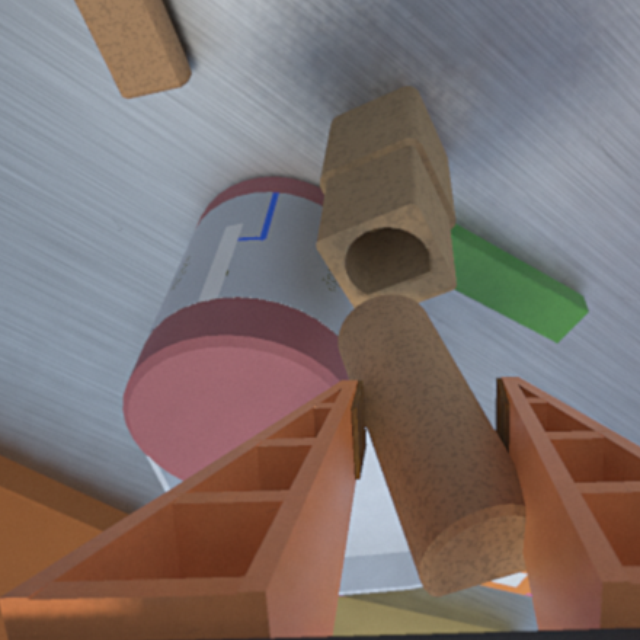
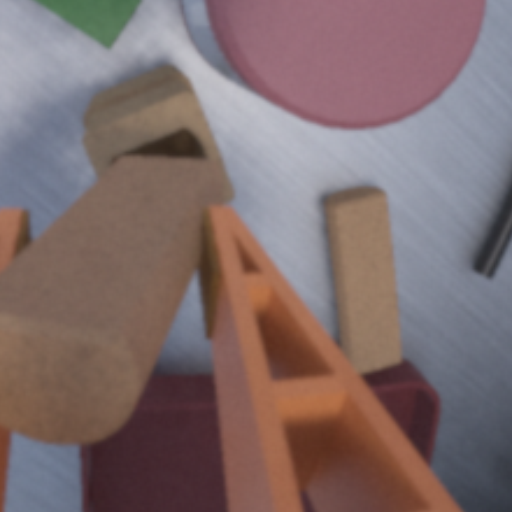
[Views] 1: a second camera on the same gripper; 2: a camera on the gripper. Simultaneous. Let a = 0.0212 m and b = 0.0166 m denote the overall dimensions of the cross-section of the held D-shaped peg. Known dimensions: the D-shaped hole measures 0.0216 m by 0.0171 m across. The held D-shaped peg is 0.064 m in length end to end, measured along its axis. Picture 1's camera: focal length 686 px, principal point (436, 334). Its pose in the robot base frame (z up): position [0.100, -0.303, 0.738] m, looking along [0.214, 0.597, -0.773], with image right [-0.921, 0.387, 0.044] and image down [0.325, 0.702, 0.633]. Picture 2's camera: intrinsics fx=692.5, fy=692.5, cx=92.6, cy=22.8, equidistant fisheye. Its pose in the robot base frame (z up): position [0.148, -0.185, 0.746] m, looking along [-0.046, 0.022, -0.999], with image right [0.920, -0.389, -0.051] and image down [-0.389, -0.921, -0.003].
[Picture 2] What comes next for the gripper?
Swing the held D-shaped peg's rear end 15 degrees right and 5 degrees up in the image, pivoting on its tip. Roll it 22 degrees counterclockwise, as seen from its rear end. Move the held D-shaped peg 0.8 mm left and 1.6 mm down in the image. Then slide it straight in.

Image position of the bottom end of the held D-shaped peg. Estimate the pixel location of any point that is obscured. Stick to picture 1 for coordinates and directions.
(383, 333)

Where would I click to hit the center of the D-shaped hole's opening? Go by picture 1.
(388, 266)

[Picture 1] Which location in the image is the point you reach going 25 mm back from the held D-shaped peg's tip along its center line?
(415, 401)

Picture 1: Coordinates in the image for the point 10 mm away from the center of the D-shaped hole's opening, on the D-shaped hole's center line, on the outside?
(387, 289)

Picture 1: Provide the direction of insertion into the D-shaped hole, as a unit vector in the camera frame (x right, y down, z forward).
[-0.04, -0.63, 0.77]

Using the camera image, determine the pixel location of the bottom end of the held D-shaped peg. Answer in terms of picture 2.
(169, 187)

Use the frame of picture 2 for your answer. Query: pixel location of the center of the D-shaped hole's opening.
(159, 168)

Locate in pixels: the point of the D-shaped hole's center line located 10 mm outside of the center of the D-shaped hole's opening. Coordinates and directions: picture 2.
(161, 178)

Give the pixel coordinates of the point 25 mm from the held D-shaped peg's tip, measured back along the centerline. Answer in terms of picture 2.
(134, 237)

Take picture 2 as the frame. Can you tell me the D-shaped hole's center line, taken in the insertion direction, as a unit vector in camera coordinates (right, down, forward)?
[0.05, 0.00, 1.00]

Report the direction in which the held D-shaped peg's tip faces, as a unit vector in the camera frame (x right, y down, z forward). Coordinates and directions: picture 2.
[0.31, -0.09, 0.95]

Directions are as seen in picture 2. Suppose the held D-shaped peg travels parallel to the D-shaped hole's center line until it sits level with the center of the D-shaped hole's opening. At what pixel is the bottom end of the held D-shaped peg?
(162, 161)

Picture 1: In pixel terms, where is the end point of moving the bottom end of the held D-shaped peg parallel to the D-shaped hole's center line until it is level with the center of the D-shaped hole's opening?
(385, 271)

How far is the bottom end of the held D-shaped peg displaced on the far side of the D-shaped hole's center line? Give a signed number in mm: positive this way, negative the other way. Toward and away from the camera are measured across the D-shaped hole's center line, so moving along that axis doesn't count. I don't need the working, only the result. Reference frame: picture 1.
1.7

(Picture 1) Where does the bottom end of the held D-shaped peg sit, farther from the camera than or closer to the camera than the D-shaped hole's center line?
farther

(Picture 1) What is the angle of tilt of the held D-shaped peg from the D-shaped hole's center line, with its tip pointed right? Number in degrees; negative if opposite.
-15

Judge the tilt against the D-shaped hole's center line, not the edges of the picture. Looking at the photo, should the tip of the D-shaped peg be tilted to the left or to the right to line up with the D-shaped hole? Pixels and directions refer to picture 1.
To the right.

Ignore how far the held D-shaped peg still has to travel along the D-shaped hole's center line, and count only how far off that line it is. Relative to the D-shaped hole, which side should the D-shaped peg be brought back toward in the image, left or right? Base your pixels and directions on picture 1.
Right
